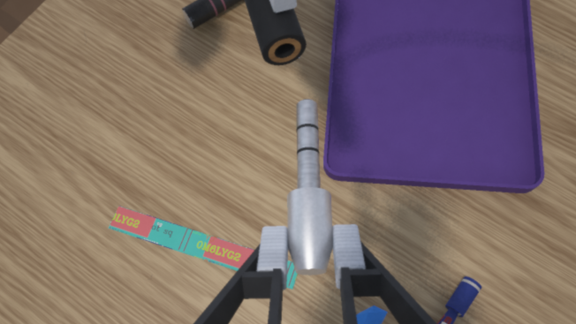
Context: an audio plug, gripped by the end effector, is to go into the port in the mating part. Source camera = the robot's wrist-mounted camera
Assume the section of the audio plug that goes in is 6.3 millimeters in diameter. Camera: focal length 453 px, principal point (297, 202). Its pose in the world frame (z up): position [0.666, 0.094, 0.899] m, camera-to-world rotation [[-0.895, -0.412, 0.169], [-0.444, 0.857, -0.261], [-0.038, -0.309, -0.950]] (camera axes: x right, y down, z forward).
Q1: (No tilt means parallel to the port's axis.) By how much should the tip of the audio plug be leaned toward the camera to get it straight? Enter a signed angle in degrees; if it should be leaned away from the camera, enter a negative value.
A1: 3°
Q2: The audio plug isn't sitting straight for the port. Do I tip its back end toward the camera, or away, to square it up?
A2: Away
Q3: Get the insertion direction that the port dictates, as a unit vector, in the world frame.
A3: [0.68, -0.73, -0.04]
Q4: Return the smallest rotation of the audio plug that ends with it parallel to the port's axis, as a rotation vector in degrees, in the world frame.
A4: [0, -1, 15]
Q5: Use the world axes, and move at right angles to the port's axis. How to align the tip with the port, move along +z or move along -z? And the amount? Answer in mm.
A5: 1 mm -z
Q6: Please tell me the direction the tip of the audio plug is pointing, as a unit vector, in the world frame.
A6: [0.46, -0.89, -0.06]
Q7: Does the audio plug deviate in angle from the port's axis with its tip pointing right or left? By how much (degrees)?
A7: 15 degrees right
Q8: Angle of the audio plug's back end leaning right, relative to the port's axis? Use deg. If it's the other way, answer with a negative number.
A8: -15
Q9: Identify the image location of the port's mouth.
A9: (284, 50)
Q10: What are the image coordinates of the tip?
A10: (306, 103)
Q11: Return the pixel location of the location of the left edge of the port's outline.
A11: (274, 54)
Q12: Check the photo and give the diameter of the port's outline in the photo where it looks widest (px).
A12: 21
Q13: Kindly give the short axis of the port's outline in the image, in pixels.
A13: 14
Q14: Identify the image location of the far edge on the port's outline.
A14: (286, 57)
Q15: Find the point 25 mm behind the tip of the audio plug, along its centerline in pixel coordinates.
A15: (308, 179)
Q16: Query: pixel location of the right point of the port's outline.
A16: (294, 47)
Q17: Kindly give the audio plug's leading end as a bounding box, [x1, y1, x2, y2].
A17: [299, 98, 314, 107]
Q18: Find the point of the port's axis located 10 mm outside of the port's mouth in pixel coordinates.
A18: (293, 76)
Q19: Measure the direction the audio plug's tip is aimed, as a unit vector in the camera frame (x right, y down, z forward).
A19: [-0.01, -0.93, 0.36]
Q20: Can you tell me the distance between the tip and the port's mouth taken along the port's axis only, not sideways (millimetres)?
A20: 21
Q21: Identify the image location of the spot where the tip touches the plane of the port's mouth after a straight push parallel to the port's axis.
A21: (287, 48)
